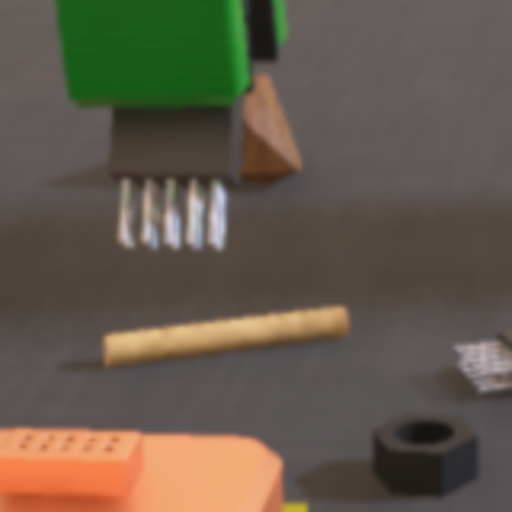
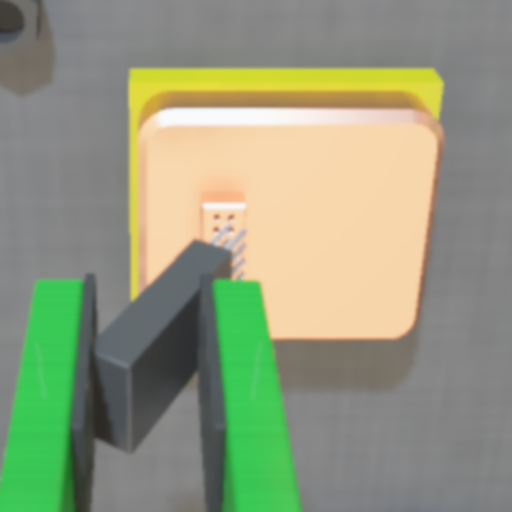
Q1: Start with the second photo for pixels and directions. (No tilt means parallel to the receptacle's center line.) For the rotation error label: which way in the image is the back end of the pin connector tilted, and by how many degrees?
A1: Left, 31°

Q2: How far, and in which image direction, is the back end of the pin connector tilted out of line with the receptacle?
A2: 31° to the left

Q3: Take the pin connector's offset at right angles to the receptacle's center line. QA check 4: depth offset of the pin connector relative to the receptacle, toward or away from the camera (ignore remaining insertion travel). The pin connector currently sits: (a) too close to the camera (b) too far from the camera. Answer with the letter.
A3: a
